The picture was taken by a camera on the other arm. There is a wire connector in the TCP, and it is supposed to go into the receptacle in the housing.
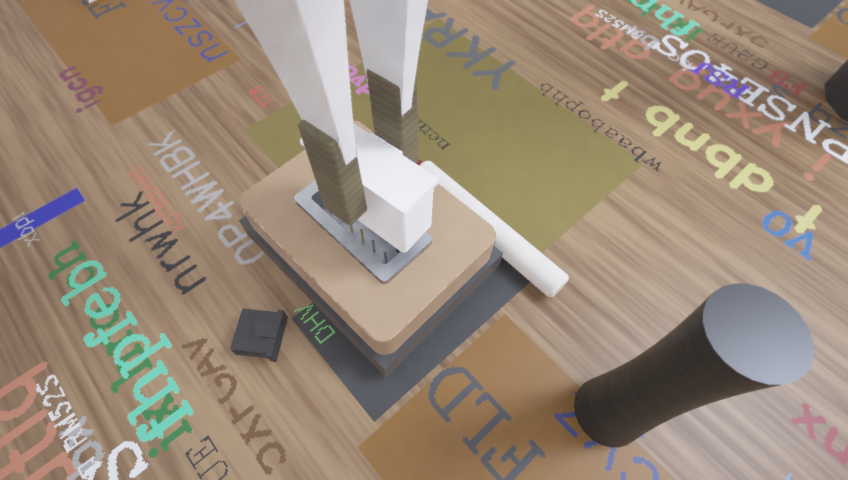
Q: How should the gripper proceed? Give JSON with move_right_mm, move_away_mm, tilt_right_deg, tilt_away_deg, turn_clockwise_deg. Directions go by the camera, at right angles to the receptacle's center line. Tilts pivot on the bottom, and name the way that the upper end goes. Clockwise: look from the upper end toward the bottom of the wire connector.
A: {"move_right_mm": -4.6, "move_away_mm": 2.6, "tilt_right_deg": 0, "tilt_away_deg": 0, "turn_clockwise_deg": 5}
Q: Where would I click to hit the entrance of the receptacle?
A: (361, 217)
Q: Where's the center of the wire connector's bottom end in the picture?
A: (373, 206)
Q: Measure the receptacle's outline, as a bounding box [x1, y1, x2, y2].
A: [309, 174, 415, 265]
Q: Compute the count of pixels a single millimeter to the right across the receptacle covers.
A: 2.9
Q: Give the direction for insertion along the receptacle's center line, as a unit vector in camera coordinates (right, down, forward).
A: [-0.01, 0.50, 0.87]
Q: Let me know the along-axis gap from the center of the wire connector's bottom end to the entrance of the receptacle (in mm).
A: 9.2
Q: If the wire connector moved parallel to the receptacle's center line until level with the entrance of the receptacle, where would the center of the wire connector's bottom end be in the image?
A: (375, 221)
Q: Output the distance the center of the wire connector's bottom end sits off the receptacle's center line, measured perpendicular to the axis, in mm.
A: 5.3
